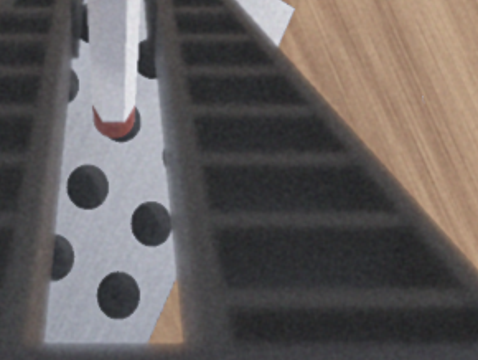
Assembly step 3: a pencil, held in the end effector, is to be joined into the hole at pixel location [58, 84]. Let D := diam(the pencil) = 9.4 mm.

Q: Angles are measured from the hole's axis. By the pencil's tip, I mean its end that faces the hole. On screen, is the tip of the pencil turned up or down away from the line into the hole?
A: down
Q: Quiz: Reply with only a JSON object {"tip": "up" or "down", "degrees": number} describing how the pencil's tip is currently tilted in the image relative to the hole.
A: {"tip": "down", "degrees": 14}
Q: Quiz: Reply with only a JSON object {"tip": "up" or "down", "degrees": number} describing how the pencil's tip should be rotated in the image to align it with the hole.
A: {"tip": "up", "degrees": 14}
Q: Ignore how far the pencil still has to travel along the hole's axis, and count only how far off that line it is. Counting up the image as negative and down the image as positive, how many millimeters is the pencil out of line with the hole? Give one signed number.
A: +11 mm
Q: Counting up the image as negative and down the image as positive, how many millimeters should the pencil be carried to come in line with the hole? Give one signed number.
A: -11 mm
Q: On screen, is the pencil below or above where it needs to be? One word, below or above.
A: below
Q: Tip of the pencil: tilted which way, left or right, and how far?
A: 15° to the right
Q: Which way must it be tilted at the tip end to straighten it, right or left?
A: left
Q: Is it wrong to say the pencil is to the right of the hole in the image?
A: No
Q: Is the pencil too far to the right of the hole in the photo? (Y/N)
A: Y
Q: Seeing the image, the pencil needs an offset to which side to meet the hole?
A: The left
